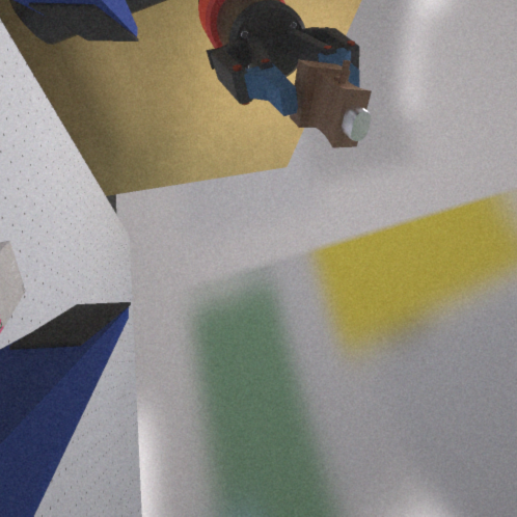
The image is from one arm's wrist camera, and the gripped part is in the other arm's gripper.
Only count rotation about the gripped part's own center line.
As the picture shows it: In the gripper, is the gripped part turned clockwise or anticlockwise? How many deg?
18° clockwise

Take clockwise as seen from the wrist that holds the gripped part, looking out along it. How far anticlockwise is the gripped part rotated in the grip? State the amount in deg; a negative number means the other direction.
+18
